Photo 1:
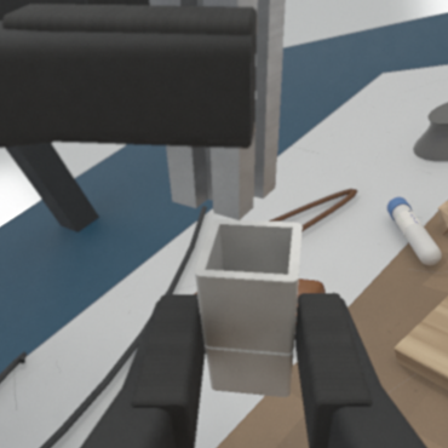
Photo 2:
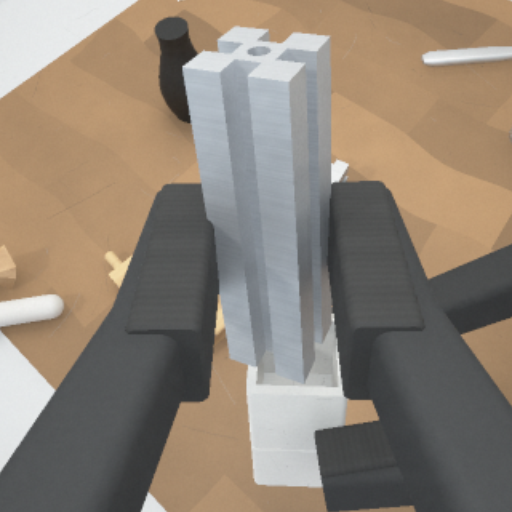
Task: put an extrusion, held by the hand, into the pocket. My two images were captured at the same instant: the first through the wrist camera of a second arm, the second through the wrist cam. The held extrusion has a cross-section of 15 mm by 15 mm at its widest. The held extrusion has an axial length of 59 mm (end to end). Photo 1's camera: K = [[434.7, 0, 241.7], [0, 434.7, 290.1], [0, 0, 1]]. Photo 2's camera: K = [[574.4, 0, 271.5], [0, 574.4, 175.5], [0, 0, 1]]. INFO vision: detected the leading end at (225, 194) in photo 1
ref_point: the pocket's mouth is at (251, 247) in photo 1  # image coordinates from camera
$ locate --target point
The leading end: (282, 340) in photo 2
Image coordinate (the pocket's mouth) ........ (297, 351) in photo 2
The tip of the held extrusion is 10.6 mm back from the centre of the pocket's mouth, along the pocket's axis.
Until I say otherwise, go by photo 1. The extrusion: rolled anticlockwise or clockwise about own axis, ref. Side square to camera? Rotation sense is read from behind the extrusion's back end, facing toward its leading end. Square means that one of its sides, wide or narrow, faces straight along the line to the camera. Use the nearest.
Clockwise

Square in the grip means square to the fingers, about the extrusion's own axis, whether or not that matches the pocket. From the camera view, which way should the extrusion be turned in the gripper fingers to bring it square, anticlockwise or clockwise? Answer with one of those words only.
anticlockwise

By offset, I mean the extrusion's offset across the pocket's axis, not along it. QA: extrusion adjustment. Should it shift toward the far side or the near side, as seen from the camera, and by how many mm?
Near side, 4 mm

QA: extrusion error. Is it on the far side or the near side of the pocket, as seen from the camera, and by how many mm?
Far side, 4 mm

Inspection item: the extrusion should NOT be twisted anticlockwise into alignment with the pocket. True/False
False

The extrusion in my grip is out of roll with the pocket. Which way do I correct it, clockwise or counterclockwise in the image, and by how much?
Counterclockwise, by 21°.

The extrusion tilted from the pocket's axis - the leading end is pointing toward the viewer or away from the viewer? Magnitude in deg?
2° toward

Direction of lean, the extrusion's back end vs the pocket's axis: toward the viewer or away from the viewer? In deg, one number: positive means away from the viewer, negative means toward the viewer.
2
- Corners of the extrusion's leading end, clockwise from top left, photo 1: (172, 201), (213, 172), (275, 187), (239, 220)
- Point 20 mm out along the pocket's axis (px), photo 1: (248, 156)
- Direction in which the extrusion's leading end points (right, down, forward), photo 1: [0.00, 0.77, 0.64]
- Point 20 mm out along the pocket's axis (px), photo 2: (298, 286)
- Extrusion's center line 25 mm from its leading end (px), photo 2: (274, 243)
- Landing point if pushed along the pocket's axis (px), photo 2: (282, 372)
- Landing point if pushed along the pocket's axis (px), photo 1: (228, 238)

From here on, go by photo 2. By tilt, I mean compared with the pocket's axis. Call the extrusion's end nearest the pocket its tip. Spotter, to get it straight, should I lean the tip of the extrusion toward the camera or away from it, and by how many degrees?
Away from the camera, 2°

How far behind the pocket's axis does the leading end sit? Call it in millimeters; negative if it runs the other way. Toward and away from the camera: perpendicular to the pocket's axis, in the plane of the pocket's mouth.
-5
